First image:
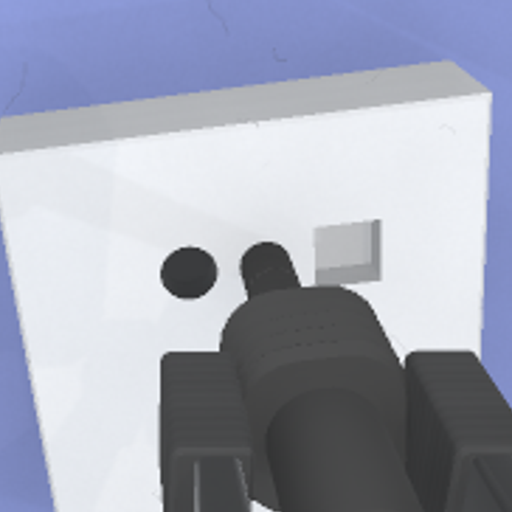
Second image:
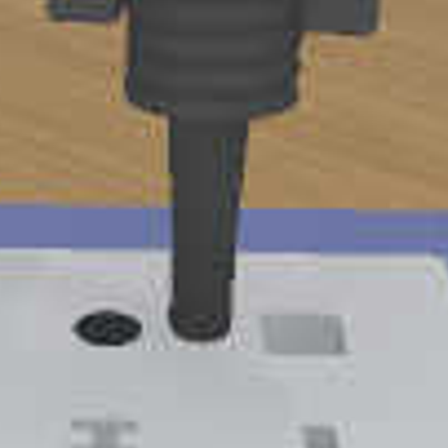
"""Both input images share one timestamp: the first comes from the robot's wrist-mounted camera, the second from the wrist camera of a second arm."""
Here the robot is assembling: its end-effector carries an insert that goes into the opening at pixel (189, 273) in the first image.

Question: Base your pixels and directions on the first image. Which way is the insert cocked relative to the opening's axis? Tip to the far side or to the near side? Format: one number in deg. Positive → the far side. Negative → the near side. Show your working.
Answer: Tip at (265, 264)
50 mm back along its center line: (334, 466)
If it were straight, that would be at (334, 466)
The difference has a component of 0.0 px to the near side
At about 8.53 px/mm, that's 0.0 / 8.53 = 0.0 mm
Its back end leans asin(0.0 / 50) = 0° that way
Answer: 0

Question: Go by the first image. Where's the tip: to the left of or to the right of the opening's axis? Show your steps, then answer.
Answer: Tip at (265, 264), opening at (189, 273)
Gap along the axis ≈ 0.4 mm
Pushed straight in, it lands at (264, 263)
Its miss has a component of 75.6 px right
Scale that way ≈ 7.29 px/mm
Offset = 75.6 / 7.29 = 10.4 mm
Answer: Right
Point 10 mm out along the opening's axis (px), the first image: (194, 303)
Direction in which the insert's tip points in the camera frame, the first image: [-0.01, -0.48, 0.88]
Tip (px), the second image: (200, 327)
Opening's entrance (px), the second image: (108, 328)
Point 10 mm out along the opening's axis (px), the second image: (108, 252)
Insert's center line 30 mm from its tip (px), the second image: (210, 83)
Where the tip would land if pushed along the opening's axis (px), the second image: (200, 330)

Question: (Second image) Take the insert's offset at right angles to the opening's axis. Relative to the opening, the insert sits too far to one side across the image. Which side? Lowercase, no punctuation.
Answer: right

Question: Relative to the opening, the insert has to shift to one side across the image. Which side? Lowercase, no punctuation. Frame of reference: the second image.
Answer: left
